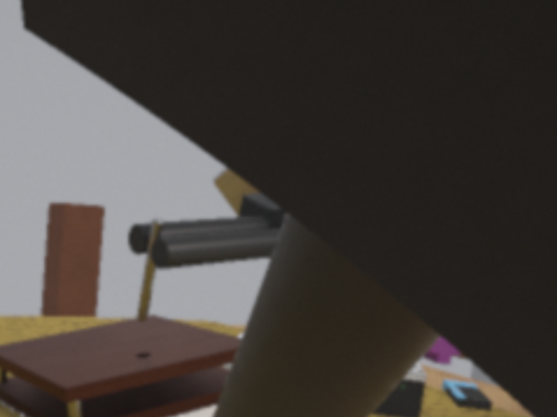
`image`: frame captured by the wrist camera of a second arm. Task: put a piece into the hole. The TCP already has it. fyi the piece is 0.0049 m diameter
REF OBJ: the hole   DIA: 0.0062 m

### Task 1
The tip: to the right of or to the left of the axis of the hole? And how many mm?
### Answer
0 mm
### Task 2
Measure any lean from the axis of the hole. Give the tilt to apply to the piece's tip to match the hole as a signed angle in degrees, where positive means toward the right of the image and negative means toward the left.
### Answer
+12°
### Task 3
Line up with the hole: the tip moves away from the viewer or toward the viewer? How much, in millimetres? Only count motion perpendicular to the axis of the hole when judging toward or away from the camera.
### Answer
Hard to tell from this view: somewhere between 9 mm toward and 8 mm away. A closer look or another angle would help.
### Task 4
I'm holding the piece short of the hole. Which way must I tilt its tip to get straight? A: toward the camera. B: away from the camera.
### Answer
A
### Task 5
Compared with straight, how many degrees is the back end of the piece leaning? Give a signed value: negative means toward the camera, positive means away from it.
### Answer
-13°
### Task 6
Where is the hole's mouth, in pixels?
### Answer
(143, 355)
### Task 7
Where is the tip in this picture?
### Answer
(141, 320)
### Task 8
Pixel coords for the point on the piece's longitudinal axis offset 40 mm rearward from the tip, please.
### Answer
(156, 231)
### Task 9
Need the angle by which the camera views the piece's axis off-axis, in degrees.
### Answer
65°
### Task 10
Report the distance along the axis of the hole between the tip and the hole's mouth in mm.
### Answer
16 mm
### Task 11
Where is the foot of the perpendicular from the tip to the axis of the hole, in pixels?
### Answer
(141, 319)
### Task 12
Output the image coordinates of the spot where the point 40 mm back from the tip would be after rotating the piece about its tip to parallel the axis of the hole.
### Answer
(135, 226)
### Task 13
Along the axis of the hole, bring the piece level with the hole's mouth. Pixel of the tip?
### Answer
(144, 355)
